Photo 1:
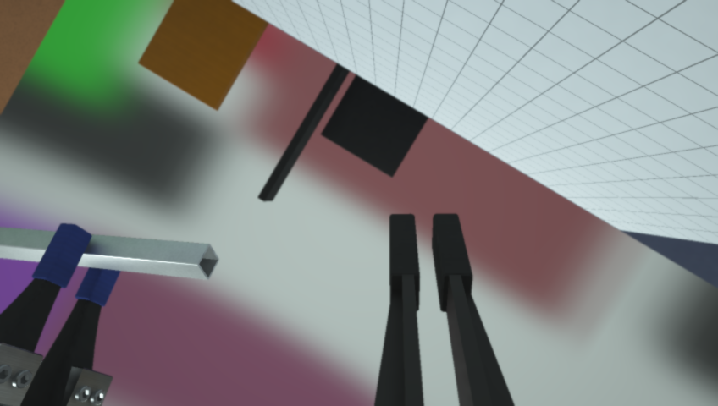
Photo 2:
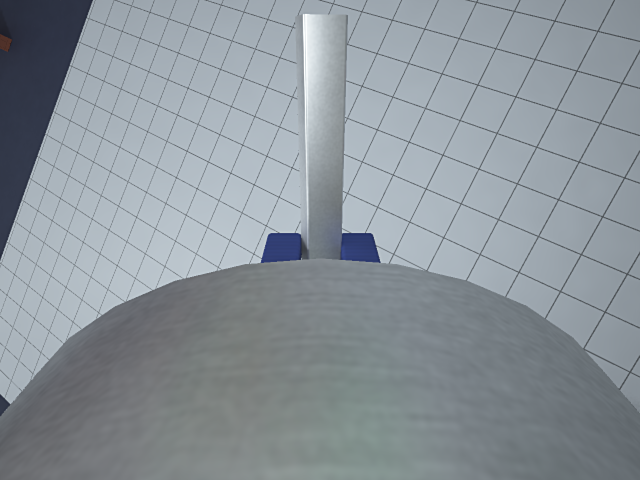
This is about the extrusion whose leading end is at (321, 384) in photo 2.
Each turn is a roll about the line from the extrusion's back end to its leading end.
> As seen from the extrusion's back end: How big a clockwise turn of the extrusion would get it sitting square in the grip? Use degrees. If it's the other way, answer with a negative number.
14
